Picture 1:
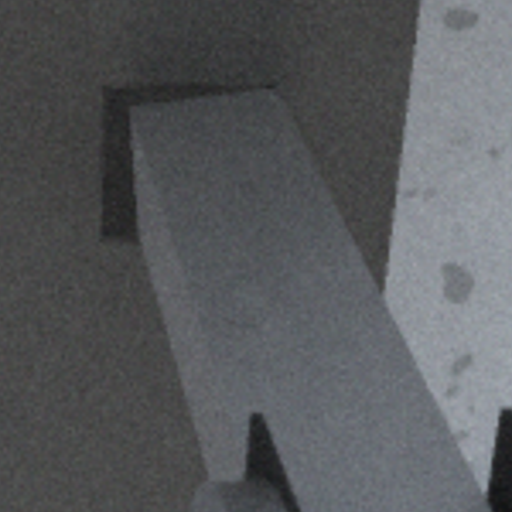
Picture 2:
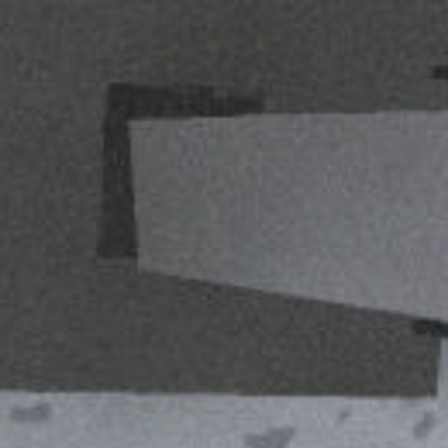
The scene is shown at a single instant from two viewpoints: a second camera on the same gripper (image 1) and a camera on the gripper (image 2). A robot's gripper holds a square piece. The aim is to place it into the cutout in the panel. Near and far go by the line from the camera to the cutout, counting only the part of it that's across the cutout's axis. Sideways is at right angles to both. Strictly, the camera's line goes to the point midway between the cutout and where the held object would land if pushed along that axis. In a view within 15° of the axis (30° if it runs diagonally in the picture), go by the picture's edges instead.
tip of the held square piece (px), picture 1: (205, 163)
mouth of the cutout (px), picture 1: (185, 164)
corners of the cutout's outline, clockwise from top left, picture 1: (108, 89), (272, 86), (259, 236), (101, 239)
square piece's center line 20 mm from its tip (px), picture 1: (248, 272)
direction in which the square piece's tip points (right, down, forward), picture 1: [0.00, -0.49, 0.87]
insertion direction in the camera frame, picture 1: [-0.02, -0.47, 0.88]
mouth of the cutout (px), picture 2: (187, 173)
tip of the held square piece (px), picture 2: (204, 191)
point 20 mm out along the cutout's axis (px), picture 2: (291, 181)
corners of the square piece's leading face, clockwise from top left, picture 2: (128, 120), (267, 115), (275, 259), (138, 269)
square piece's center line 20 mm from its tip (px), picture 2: (306, 198)
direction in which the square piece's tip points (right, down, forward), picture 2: [-0.53, -0.12, 0.84]
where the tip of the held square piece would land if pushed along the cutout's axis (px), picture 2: (195, 190)
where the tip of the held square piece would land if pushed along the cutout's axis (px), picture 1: (202, 155)

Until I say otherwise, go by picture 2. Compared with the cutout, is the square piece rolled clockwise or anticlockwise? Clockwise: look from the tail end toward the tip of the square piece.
anticlockwise

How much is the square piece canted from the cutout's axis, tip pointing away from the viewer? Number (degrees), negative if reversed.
1

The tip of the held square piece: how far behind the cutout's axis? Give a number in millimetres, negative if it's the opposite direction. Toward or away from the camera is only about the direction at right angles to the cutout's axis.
0.8

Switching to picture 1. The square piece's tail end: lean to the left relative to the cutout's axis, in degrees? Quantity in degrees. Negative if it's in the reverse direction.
1
